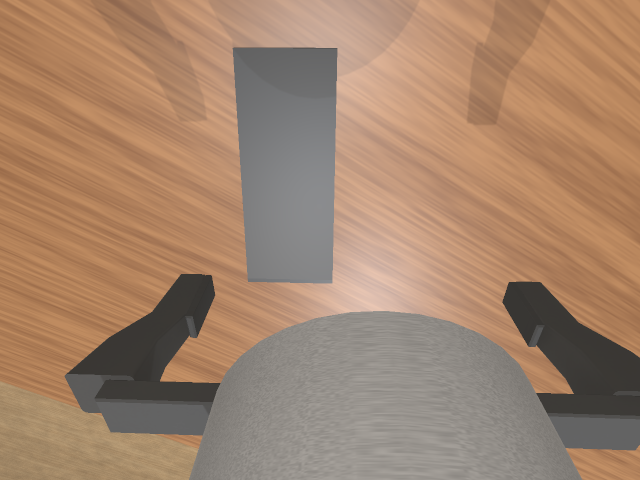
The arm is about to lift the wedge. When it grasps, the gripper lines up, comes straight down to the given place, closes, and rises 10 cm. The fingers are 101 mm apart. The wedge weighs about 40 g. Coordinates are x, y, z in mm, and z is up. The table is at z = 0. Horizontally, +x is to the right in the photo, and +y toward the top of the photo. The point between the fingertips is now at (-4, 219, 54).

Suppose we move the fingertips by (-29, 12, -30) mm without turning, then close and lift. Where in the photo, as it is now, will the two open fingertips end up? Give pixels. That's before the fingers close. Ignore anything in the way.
(160, 215) and (409, 219)

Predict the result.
The fingers miss it, and close on air.

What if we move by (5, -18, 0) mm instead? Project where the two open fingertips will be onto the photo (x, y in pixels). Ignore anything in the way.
(234, 322) and (506, 329)

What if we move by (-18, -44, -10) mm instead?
(194, 350) and (426, 356)

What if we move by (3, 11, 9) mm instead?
(210, 274) and (534, 281)

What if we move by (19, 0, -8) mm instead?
(271, 272) and (549, 278)

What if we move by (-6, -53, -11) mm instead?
(224, 362) and (449, 369)

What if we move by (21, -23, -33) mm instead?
(286, 280) and (509, 285)

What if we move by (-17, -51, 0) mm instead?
(192, 380) and (432, 387)
